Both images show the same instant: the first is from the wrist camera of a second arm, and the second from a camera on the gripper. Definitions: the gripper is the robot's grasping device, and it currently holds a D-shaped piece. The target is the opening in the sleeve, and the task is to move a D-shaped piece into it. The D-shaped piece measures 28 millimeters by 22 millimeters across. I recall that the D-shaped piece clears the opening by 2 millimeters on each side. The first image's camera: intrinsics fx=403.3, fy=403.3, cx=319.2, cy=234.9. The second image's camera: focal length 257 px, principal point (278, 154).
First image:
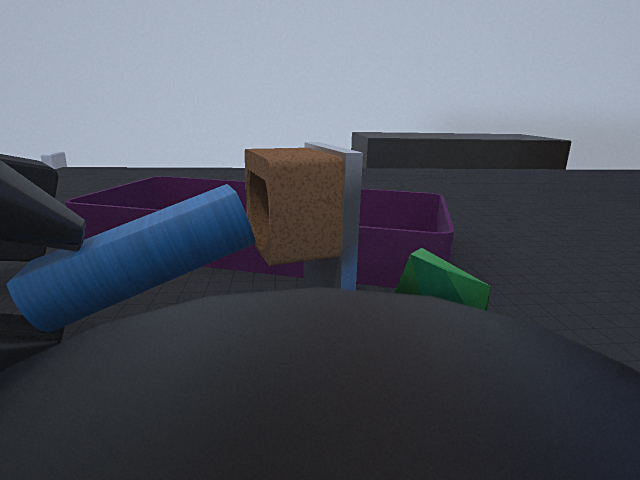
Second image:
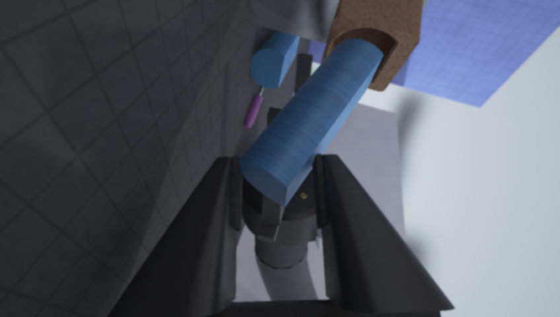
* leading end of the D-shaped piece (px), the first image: (239, 208)
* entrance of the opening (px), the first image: (256, 203)
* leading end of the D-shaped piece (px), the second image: (358, 67)
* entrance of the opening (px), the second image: (362, 58)
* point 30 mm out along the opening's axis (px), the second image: (351, 109)
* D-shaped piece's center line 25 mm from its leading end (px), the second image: (331, 102)
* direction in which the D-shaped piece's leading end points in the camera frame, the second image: [0.57, -0.73, 0.37]
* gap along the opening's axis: 6.2 mm
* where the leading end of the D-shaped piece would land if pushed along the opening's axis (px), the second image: (360, 57)
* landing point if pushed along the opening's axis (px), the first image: (256, 206)

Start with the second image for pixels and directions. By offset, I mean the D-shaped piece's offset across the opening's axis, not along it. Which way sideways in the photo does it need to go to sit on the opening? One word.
right

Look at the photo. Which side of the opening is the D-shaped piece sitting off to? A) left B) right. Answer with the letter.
A

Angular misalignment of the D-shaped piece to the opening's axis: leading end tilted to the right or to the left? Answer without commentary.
right

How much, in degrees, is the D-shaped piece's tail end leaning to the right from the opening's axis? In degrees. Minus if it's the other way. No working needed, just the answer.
-18

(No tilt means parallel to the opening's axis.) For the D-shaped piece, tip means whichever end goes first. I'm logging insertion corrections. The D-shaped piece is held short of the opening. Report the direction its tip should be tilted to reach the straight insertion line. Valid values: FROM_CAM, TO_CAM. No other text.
TO_CAM

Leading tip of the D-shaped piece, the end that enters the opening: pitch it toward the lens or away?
Toward the lens

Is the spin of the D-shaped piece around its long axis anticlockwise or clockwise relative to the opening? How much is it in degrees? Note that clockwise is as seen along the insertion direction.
4° anticlockwise

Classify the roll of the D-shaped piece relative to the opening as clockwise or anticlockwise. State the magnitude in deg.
4° anticlockwise

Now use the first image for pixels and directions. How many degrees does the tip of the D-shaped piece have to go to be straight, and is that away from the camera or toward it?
6°, away from the camera

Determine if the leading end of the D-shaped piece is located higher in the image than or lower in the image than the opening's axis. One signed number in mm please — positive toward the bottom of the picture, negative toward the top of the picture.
1.1

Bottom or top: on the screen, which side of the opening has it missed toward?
bottom

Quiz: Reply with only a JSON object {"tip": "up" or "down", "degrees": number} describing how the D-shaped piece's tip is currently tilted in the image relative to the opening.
{"tip": "up", "degrees": 18}

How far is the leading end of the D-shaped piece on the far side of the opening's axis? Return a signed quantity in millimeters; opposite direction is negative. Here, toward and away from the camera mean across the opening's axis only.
0.7
